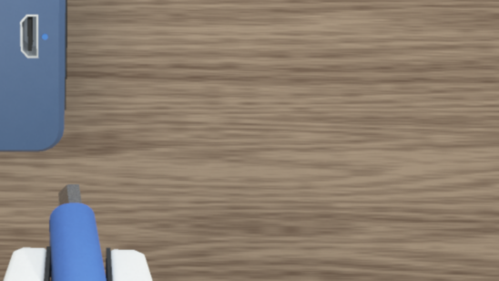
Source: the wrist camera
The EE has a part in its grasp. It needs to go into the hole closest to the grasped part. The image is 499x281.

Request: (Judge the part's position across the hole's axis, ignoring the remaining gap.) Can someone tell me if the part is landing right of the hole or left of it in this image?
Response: It's landing right of it.
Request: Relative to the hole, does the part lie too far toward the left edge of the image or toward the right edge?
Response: It lies too far toward the right edge.
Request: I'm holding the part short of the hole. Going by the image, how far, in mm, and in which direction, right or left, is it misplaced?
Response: 13.9 mm, right
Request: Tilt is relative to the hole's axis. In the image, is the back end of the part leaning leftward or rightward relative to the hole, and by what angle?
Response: Rightward, 5°
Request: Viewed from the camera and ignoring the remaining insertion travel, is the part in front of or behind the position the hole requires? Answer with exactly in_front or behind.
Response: behind
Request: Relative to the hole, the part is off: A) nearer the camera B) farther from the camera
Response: B
